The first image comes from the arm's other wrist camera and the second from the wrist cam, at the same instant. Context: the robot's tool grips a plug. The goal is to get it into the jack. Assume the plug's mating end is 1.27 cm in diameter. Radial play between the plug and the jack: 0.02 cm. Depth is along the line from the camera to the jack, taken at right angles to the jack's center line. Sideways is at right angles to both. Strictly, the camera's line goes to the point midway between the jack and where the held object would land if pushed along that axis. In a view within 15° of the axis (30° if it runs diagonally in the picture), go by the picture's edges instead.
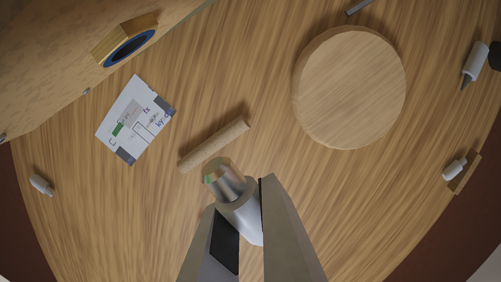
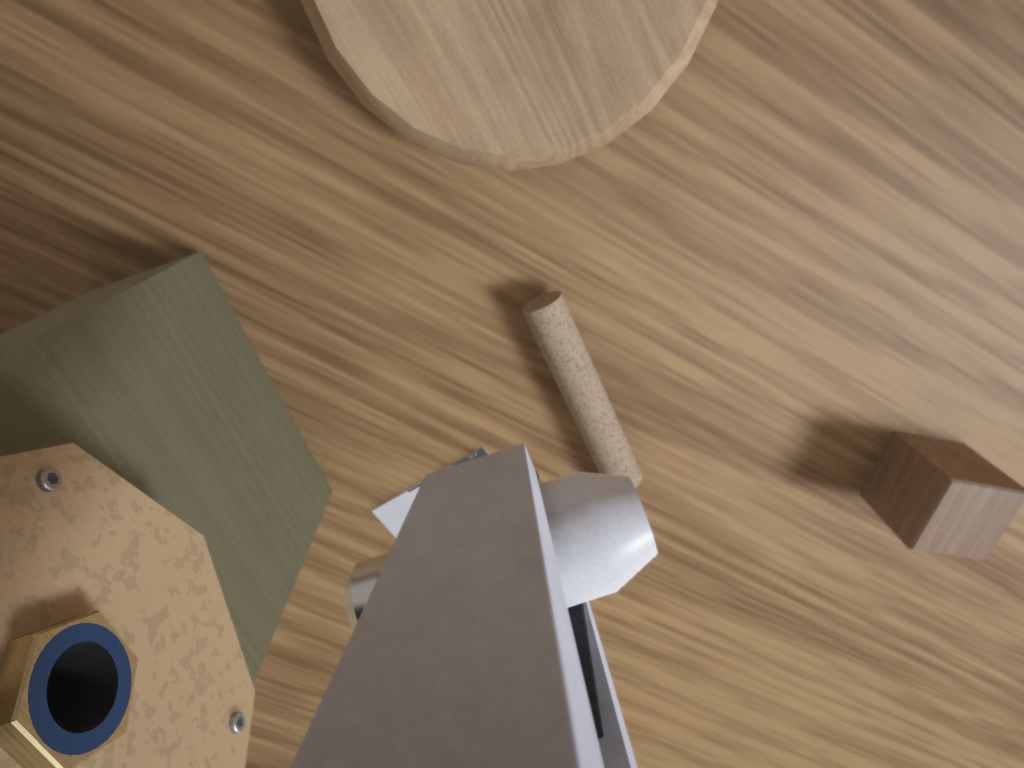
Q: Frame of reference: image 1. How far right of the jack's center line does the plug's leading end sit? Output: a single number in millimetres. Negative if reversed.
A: 0

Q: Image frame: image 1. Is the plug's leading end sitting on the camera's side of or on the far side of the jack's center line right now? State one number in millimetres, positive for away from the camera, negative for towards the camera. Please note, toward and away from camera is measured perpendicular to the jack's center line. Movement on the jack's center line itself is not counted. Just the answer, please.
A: 0

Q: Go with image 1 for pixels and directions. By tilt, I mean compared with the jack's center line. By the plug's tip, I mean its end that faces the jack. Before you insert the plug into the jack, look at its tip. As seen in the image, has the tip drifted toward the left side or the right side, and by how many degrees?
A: The left side, 2 degrees

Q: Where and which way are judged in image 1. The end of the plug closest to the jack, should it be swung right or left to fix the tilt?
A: It should be swung right.

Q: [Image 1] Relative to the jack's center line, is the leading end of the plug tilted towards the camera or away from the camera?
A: towards

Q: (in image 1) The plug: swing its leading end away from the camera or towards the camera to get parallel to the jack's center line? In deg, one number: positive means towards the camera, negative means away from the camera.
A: -3
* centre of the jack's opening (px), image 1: (129, 48)
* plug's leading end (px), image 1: (212, 165)
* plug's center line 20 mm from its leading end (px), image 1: (243, 203)
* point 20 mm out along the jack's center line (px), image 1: (165, 101)
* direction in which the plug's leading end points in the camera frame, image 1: [-0.51, -0.74, -0.44]
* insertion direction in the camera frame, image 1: [-0.50, -0.77, -0.38]
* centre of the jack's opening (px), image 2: (84, 685)
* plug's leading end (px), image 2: (358, 608)
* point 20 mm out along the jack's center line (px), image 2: (200, 653)
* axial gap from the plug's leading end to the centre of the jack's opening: 46 mm
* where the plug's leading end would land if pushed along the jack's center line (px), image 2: (84, 685)
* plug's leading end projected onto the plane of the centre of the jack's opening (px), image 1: (129, 48)
